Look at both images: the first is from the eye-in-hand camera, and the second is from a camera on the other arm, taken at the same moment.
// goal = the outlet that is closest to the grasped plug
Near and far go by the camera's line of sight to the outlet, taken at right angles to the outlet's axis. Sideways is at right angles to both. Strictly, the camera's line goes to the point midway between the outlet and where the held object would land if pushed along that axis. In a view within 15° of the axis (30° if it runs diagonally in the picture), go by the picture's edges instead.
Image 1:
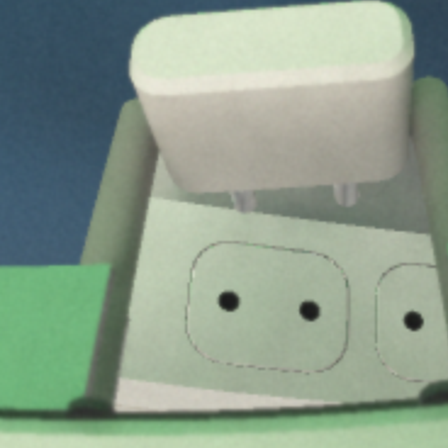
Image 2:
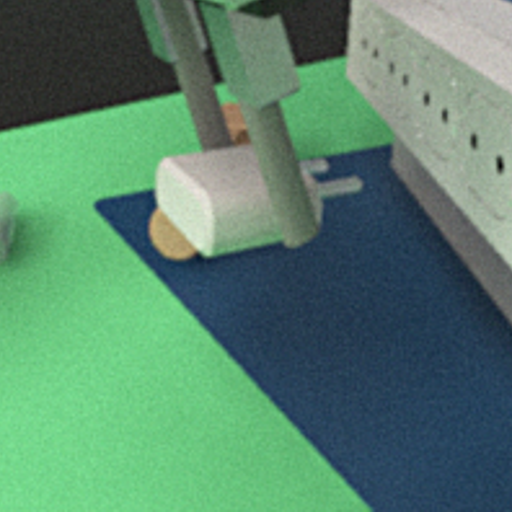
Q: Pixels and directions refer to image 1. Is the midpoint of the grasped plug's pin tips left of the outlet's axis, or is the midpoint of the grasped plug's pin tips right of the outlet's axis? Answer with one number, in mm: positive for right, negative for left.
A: -5.0
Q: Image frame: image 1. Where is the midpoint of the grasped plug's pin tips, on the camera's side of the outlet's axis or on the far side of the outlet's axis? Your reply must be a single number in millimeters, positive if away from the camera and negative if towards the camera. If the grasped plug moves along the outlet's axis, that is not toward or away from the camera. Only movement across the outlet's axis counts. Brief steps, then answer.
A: Image 1: tip at (296, 201), outlet at (269, 306)
Image 2: tip at (341, 175), outlet at (486, 152)
Let g be the gap along the axis, d the offset away from image 1's camera, and s the offset to the right in image 1
s ≈ -5.0 mm
In image 1 it looks 19.5 mm out along the axis: 0.36 g + 0.93 d + 0.03 s = 19.5
In image 2 it looks 40.7 mm out along the axis: 0.92 g + 0.27 d + 0.3 s = 40.7
Solving: g = 44.8 mm, d = 3.8 mm
Answer: 3.8
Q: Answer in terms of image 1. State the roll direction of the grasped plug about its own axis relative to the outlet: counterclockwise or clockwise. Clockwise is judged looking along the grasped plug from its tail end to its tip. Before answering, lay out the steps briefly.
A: Across its tip, its midline runs from (234, 205) to (358, 196)
Matched to the outlet, that would run from (235, 201) to (358, 201)
So it's rolled about 5° counterclockwise
Answer: Counterclockwise
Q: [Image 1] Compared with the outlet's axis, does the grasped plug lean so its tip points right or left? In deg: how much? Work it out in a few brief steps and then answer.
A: Tip at (296, 201)
30 mm back along its center line: (280, 109)
If it were straight, that would be at (335, 119)
The difference has a component of 53.3 px left
At about 6.34 px/mm, that's 53.3 / 6.34 = 8.4 mm
Its tail end leans asin(8.4 / 30) = 16° that way, so its tip points right
Answer: 16 degrees right
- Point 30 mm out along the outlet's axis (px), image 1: (295, 258)
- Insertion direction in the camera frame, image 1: [-0.23, 0.56, 0.80]
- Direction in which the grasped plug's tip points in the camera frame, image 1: [0.06, 0.61, 0.79]
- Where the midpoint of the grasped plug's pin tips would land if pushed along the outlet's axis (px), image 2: (489, 174)
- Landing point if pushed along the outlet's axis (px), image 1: (257, 283)
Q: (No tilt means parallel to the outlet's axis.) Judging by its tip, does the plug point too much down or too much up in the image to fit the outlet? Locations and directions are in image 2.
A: up
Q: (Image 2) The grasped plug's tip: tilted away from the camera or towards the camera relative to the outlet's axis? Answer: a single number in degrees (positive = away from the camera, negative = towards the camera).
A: 15
